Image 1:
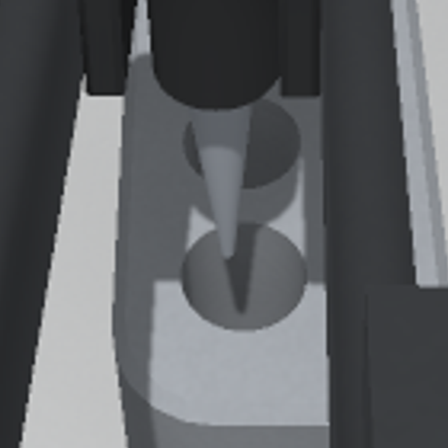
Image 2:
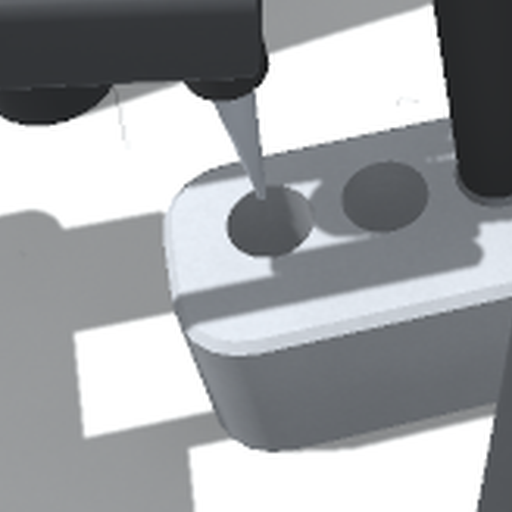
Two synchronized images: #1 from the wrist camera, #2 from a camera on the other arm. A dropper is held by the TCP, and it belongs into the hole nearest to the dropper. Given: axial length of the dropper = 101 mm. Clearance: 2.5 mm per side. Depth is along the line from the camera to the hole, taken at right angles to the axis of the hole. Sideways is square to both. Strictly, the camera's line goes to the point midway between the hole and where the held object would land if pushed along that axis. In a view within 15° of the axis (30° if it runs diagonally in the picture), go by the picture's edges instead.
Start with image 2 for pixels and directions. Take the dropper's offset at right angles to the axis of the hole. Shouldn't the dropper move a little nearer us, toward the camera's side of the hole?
Yes
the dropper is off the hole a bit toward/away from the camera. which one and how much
away, 1 mm
